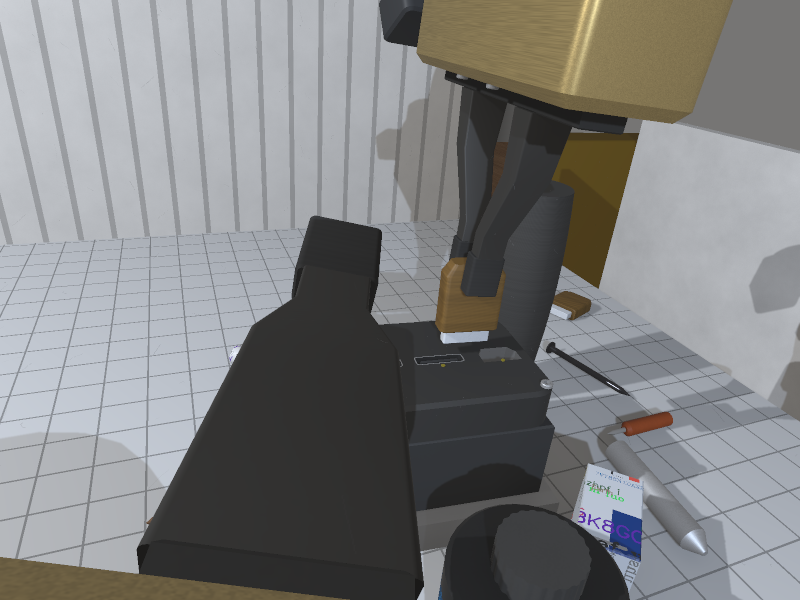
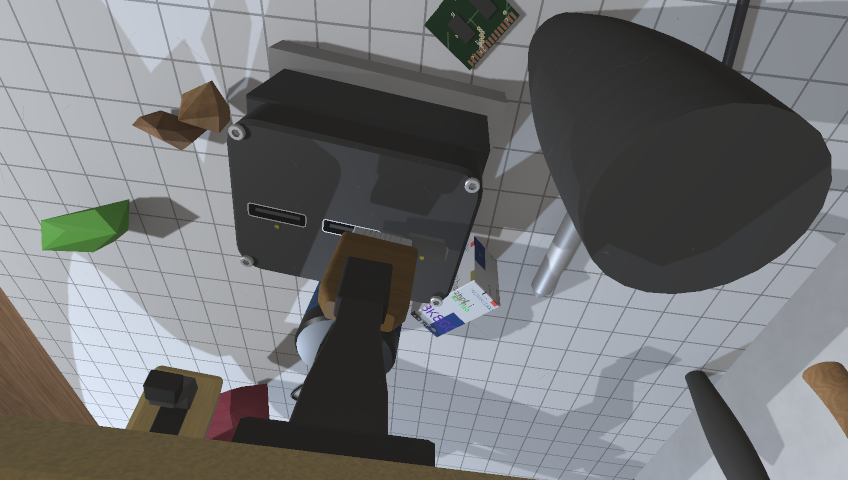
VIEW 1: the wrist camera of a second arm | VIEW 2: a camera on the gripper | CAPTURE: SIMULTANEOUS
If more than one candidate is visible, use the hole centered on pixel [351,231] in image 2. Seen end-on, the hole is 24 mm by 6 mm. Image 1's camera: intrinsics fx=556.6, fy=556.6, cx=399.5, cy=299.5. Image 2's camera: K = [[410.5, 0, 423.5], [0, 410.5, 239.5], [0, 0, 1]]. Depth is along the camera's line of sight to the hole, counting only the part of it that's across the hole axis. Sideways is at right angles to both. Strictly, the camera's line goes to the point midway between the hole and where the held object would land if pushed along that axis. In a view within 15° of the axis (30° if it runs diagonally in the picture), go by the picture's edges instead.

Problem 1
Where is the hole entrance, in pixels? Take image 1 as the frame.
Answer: (439, 359)
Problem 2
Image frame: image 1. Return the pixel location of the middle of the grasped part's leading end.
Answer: (463, 339)
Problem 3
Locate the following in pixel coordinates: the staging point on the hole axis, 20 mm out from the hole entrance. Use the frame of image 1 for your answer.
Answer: (443, 324)
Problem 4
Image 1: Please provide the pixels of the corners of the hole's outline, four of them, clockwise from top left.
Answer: (414, 357), (459, 354), (464, 360), (417, 364)
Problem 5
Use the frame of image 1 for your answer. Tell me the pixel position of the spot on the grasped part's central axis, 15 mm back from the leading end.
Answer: (467, 313)
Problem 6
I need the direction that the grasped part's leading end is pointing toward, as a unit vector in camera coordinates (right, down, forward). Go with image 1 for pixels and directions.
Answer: [-0.07, 0.89, 0.45]
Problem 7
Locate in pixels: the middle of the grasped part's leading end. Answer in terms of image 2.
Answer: (382, 238)
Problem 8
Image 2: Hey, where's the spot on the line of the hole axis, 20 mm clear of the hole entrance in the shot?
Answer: (339, 260)
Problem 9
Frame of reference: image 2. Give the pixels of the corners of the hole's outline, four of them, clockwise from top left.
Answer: (323, 219), (380, 231), (378, 242), (323, 230)
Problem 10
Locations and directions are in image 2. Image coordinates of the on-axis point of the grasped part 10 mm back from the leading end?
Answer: (378, 253)
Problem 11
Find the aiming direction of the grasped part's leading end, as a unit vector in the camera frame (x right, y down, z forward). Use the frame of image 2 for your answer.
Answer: [0.09, -0.59, 0.80]
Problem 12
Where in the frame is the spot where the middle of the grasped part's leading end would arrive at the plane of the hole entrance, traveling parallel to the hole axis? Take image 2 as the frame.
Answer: (385, 228)
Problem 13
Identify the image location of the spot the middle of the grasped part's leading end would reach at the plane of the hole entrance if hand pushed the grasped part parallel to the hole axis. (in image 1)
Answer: (462, 351)
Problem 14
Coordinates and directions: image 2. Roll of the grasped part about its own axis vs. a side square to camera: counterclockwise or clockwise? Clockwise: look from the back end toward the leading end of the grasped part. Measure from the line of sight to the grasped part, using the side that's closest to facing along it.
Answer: counterclockwise
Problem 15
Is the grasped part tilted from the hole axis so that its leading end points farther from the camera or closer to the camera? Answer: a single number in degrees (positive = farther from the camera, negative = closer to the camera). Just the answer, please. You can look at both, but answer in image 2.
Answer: 0
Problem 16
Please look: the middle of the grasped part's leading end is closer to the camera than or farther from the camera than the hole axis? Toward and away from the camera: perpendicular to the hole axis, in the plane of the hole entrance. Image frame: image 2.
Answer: closer
